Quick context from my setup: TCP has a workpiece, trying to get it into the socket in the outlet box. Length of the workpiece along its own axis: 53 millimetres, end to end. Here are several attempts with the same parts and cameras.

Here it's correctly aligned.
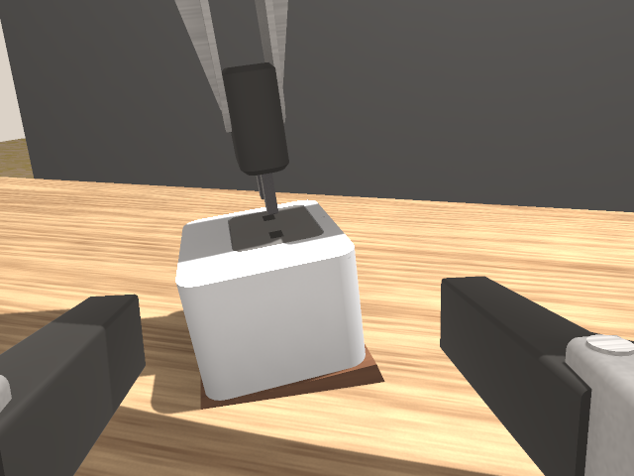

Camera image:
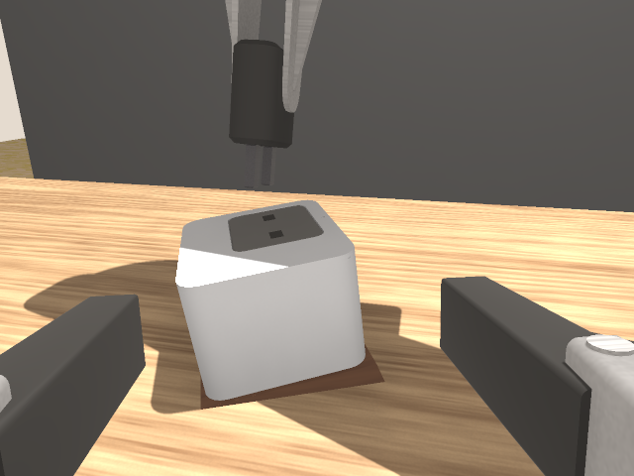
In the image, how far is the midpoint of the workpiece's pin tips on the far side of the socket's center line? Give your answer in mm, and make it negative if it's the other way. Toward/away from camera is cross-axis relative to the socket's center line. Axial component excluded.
7

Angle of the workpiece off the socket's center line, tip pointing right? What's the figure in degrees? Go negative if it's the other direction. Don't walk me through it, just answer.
-13

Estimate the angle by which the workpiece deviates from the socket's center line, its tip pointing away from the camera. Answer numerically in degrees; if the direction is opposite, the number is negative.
-10

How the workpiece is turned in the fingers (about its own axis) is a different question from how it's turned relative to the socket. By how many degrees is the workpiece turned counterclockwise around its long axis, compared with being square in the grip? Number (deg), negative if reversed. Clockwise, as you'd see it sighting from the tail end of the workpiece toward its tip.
0
